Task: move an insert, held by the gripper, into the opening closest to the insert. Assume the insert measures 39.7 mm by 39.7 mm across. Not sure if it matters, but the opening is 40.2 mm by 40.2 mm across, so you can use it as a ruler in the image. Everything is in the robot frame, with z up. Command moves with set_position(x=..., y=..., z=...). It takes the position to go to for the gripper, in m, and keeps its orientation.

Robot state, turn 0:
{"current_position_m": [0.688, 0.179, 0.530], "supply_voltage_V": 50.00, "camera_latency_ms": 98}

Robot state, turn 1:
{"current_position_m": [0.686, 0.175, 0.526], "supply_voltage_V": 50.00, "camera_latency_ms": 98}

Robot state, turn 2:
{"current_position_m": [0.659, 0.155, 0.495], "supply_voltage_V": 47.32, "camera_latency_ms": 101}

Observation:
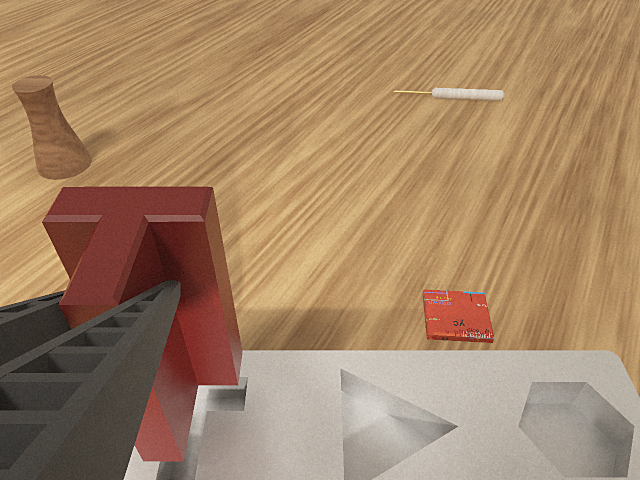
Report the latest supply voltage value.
47.32 V
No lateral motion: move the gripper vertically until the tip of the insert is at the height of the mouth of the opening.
set_position(x=0.659, y=0.155, z=0.479)
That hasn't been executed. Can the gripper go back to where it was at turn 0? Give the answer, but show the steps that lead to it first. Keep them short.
Now at [0.659, 0.155, 0.495]
Move by [0.029, 0.024, 0.035]
x: 0.659 + 0.029 = 0.688
y: 0.155 + 0.024 = 0.179
z: 0.495 + 0.035 = 0.530
Answer: set_position(x=0.688, y=0.179, z=0.530)
